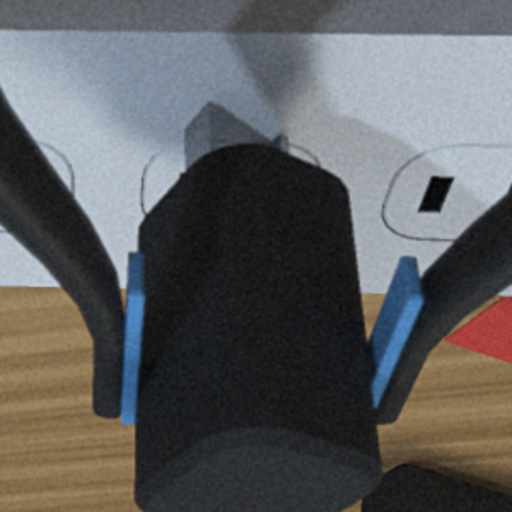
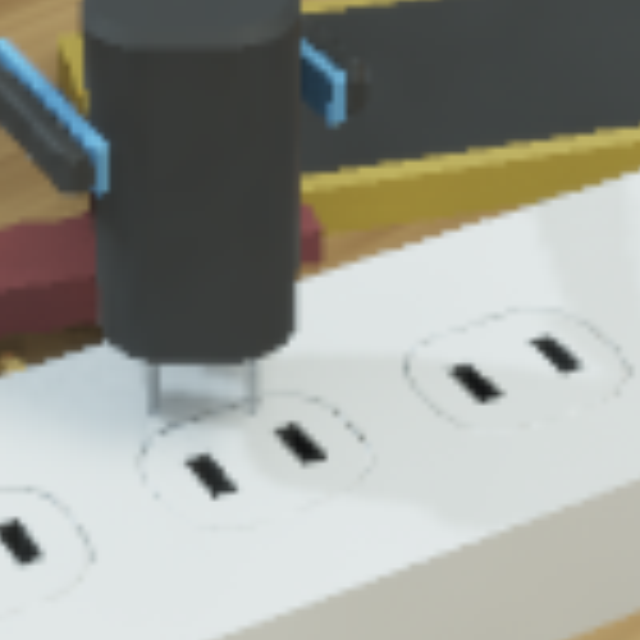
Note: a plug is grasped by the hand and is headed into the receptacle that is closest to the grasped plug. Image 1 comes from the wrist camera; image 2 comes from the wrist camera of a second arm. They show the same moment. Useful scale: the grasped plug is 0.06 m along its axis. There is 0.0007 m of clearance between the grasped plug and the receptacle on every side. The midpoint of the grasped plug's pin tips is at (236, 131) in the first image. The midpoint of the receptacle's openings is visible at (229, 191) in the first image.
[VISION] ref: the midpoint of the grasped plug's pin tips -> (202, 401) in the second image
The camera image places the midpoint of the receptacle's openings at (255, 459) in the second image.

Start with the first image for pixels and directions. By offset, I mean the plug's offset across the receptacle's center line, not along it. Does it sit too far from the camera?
No.
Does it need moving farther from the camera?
Yes.
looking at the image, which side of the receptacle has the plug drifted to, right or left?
right
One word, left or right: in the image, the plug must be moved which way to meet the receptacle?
left
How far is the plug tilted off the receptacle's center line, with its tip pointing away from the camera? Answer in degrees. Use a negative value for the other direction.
0
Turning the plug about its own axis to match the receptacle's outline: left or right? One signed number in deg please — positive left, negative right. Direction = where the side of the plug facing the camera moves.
28
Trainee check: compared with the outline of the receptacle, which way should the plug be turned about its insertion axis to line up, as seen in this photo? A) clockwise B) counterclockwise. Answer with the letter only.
B
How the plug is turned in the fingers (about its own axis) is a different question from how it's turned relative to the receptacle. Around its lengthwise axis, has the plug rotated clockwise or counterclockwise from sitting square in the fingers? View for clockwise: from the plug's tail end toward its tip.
Clockwise
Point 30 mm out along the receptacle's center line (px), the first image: (238, 348)
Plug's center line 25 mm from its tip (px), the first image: (243, 265)
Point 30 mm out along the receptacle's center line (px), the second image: (254, 259)
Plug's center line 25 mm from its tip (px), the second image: (198, 240)
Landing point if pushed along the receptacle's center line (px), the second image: (202, 403)
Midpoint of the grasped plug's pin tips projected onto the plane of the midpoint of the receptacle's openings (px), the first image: (236, 130)
